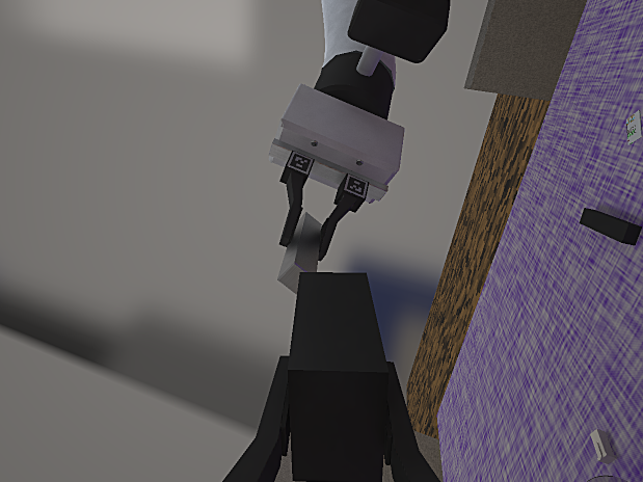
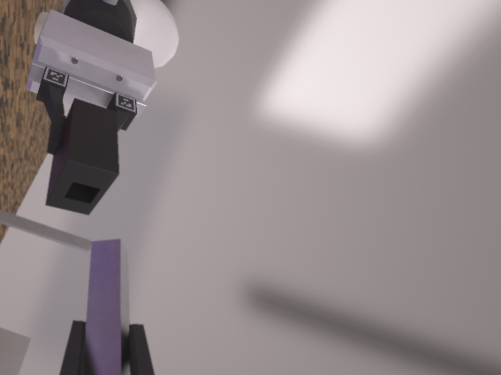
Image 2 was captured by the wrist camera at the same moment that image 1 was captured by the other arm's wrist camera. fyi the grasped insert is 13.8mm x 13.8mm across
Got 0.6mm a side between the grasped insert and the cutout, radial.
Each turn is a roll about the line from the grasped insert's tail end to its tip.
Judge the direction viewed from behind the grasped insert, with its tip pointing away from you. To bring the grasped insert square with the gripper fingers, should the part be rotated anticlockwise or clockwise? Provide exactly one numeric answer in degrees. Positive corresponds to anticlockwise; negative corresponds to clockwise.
-17
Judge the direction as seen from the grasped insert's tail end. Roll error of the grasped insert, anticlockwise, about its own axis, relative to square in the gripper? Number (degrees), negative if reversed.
17
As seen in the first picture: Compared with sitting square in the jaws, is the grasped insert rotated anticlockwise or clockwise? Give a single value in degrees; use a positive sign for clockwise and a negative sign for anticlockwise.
17
